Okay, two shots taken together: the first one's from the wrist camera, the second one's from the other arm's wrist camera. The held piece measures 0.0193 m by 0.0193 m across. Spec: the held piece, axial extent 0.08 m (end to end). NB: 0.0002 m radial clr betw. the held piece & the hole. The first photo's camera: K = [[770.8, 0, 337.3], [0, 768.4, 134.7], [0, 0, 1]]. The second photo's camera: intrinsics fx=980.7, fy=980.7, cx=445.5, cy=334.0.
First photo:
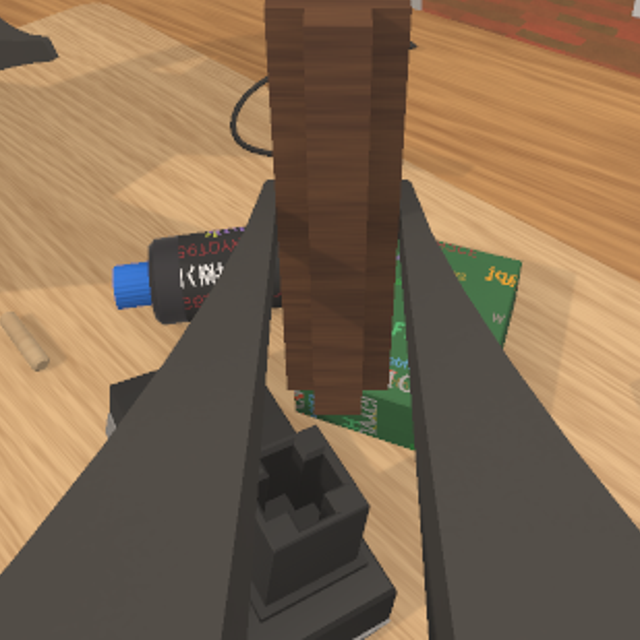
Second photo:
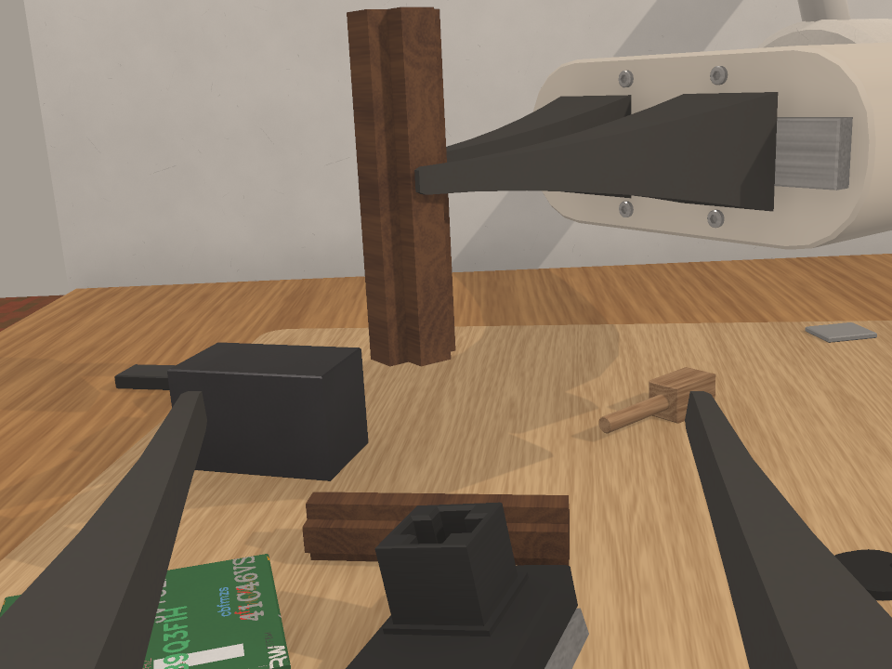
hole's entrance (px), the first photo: [297, 482]
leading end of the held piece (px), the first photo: [337, 371]
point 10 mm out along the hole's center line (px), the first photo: [302, 453]
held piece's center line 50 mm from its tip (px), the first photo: [337, 170]
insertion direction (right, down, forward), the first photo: [-0.14, 0.86, 0.49]
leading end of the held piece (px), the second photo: [413, 354]
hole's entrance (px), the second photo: [439, 523]
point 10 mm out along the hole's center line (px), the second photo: [431, 486]
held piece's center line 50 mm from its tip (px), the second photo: [401, 148]
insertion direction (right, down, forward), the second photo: [0.21, 0.96, 0.19]
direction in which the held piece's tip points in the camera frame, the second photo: [0.05, 0.97, 0.25]
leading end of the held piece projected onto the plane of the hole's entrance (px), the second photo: [449, 512]
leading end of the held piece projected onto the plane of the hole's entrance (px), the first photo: [311, 505]
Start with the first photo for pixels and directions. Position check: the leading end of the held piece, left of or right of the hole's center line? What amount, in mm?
right, 4.1 mm
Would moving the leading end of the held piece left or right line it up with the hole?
left
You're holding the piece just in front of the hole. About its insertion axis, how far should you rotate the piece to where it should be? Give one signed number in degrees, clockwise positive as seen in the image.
-31°
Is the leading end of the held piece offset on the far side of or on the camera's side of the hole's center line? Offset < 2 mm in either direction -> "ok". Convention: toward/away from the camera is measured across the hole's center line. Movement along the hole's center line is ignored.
camera's side
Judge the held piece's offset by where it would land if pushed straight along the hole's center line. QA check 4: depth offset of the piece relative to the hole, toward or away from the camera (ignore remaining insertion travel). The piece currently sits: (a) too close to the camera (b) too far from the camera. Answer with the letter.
a
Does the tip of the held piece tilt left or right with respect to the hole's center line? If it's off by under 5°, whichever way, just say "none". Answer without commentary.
right
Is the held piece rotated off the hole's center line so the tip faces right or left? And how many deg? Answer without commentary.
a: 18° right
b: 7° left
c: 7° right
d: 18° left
c
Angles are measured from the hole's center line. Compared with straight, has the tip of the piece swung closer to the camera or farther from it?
farther
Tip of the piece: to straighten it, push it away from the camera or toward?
Toward
